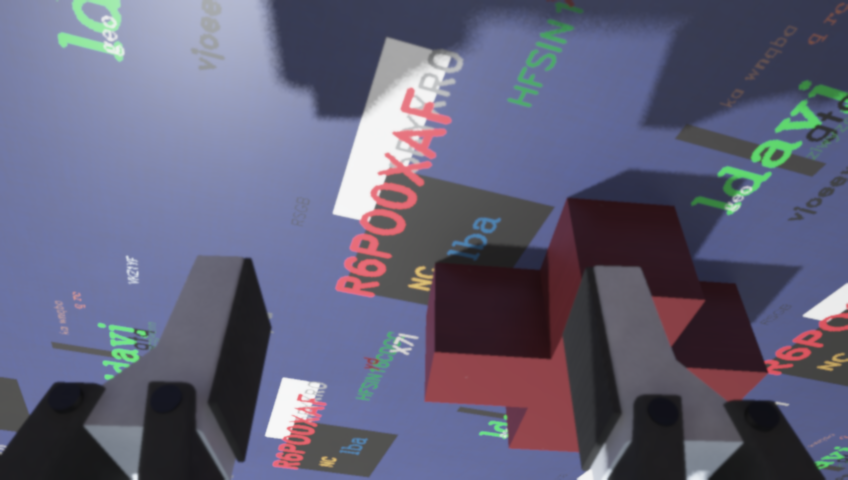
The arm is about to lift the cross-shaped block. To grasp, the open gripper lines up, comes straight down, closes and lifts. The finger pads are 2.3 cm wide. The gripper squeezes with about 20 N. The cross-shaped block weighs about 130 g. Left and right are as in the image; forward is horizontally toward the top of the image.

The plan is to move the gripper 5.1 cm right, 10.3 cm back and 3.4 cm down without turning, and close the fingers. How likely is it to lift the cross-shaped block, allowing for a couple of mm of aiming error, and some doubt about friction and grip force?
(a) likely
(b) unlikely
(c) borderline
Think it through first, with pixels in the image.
Open fingertips: (480, 388) and (653, 392)
Their height above the table: 1.3 cm
Way in: clear.
The fingers overlap it by 1.8 cm from their tips.
Width at the pads: 2.9 cm
Once gripped, the pads press on it head-on.
Weight: about 130 g
Center of mass: (581, 342), 3.8 cm horizontally from the middle of where it's gripped
The pads can hold that.
Answer: a

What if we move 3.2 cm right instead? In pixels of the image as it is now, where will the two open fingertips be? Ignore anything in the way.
(426, 296) and (736, 304)
